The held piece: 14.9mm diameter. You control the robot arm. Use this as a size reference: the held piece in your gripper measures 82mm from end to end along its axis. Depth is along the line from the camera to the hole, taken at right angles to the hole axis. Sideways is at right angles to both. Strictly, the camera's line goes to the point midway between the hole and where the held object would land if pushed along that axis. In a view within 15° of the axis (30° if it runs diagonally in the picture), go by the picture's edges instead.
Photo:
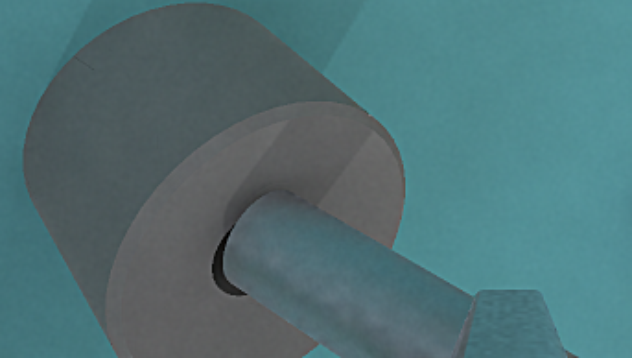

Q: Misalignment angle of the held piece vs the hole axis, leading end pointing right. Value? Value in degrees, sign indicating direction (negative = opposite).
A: -13.1
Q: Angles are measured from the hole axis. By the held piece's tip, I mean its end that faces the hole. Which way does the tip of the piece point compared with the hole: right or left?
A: Left
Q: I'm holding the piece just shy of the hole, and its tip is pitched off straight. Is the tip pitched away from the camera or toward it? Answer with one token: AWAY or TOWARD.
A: TOWARD
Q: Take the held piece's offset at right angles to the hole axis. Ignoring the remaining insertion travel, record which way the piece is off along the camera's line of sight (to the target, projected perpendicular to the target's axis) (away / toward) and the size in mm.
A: Toward, 3.7 mm
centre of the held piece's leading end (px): [263, 237]
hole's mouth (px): [260, 250]
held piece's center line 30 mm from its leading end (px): [418, 334]
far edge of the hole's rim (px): [282, 276]
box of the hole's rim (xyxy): [212, 204, 305, 295]
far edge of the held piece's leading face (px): [281, 261]
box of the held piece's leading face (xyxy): [222, 189, 300, 286]
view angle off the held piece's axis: 53.9°
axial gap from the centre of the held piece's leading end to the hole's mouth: 2.1 mm
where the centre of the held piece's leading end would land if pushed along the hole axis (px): [257, 230]
